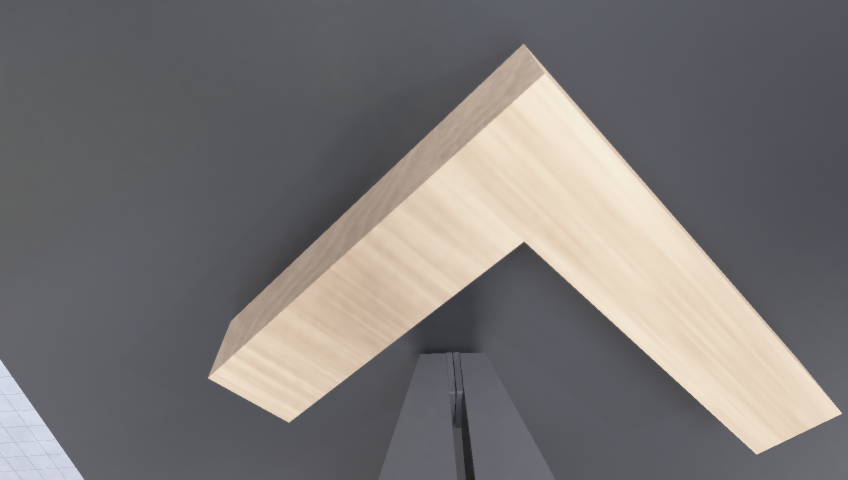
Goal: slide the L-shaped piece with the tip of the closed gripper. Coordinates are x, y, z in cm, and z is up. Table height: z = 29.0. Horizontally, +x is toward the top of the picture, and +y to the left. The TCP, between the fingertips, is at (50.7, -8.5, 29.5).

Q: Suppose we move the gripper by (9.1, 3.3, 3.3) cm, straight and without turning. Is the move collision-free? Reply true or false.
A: false

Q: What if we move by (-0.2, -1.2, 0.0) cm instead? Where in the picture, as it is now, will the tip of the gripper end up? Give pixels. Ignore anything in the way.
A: (493, 372)
